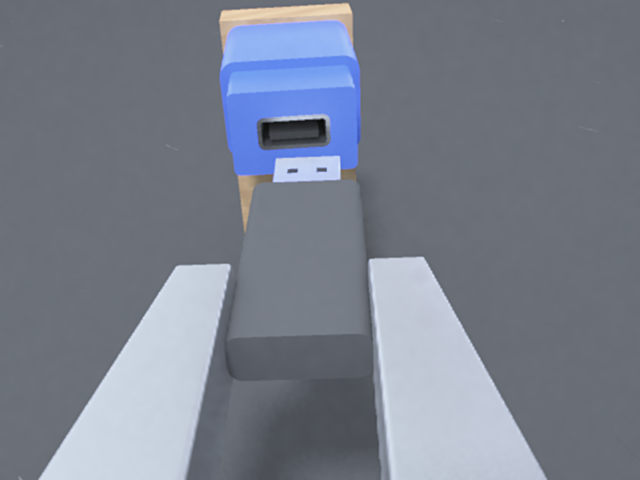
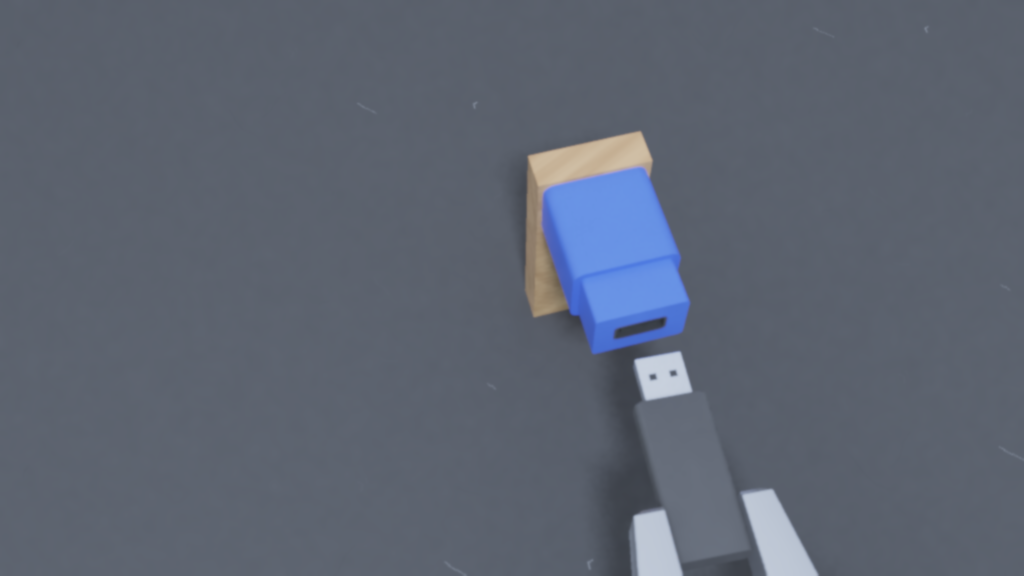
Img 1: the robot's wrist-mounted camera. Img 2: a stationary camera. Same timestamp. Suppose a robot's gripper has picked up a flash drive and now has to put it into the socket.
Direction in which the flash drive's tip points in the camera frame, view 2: [-0.20, -0.86, 0.48]
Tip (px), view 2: (656, 359)
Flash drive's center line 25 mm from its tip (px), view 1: (305, 237)
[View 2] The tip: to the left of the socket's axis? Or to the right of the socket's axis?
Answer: Right
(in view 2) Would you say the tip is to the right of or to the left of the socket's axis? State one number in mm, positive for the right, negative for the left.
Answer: 1.2
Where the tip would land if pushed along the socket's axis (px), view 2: (647, 333)
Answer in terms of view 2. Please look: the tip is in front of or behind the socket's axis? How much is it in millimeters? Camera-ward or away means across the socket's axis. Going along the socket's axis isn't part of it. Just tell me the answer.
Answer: 4.5 mm behind
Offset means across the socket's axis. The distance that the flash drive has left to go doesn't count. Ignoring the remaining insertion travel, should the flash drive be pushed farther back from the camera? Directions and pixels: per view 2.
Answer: No.
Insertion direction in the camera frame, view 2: [-0.26, -0.84, 0.48]
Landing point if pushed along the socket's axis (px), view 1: (306, 150)
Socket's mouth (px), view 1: (294, 132)
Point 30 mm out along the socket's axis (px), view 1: (299, 205)
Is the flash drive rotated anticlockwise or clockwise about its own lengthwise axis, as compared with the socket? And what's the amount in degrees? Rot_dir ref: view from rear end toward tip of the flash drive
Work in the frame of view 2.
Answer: 0°
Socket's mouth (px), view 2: (640, 327)
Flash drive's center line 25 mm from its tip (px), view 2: (682, 449)
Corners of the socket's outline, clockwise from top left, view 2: (617, 328), (664, 317), (662, 327), (615, 338)
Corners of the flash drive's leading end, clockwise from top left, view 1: (275, 157), (339, 155), (340, 176), (277, 179)
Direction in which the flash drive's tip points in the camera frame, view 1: [0.00, -0.54, 0.84]
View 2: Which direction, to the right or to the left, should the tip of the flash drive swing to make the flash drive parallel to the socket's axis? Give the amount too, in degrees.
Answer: 4° left
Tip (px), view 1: (308, 167)
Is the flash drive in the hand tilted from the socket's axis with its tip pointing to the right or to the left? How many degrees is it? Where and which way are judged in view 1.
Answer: 4° right
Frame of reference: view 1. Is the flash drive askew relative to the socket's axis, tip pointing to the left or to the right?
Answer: Right
